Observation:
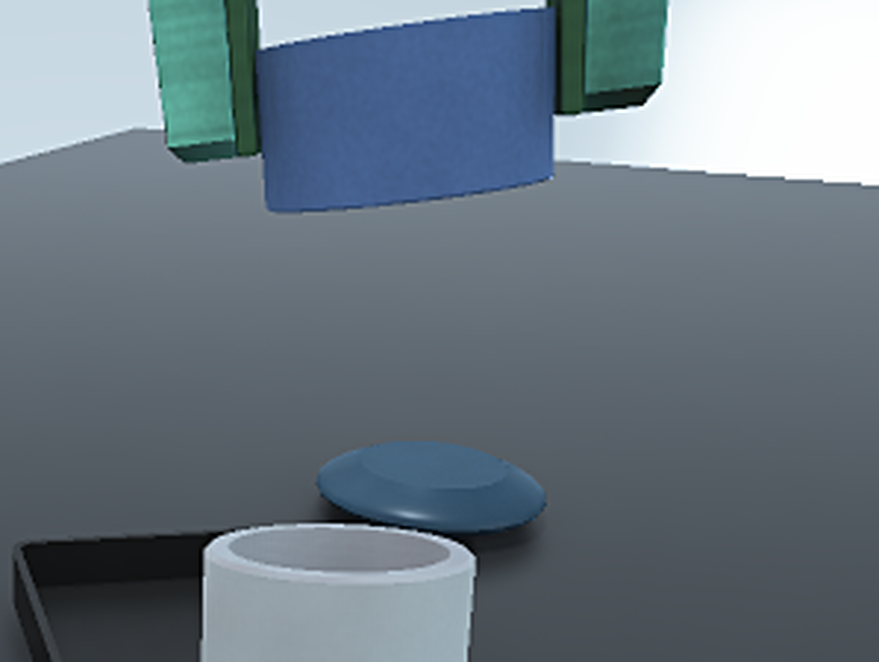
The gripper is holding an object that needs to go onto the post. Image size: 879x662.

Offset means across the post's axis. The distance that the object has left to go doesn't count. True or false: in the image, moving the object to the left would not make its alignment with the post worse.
True
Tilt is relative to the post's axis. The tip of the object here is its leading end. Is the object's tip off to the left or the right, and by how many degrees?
The right, 6°
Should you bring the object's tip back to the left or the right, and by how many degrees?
The left, 6°
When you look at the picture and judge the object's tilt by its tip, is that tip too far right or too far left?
The tip is too far right.
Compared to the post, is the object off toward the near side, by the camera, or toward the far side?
Toward the far side, 30 mm.
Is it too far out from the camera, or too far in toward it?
Too far out from the camera, 30 mm.
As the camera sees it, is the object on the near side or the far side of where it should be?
the far side
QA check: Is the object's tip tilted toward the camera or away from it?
The tip is tilted 5° away from the camera.
